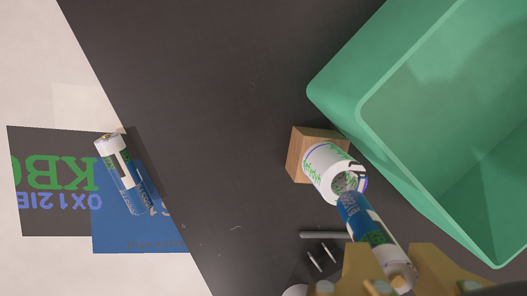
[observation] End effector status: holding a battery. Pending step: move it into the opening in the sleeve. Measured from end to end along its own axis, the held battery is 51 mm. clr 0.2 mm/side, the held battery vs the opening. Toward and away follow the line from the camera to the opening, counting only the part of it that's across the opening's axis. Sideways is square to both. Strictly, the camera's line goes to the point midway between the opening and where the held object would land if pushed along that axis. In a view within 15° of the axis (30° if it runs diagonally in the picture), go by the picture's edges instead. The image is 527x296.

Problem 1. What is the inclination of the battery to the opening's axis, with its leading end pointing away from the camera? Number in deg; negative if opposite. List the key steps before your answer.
If it were straight, the battery would be seen about 40° from end-on
It's seen about 33° from end-on
Its tail end leans 40 - 33 = 7° closer to the camera, so its leading end points farther from the camera
Answer: 7
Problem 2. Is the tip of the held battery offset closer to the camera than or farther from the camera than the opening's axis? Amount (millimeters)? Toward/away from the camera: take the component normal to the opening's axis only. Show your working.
Leading end at (350, 202), opening at (344, 183)
Gap along the axis ≈ 8.9 mm
Pushed straight in, it lands at (342, 194)
Its miss has a component of 6.6 px farther from the camera
Scale that way ≈ 1.61 px/mm
Offset = 6.6 / 1.61 = 4.1 mm
Answer: farther, 4.1 mm
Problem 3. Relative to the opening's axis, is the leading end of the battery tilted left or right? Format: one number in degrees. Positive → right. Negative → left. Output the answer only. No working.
7
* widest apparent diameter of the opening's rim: 29 px
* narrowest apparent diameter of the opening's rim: 24 px
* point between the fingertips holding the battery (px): (386, 259)
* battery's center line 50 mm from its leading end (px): (396, 279)
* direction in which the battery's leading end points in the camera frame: [-0.01, -0.32, 0.95]
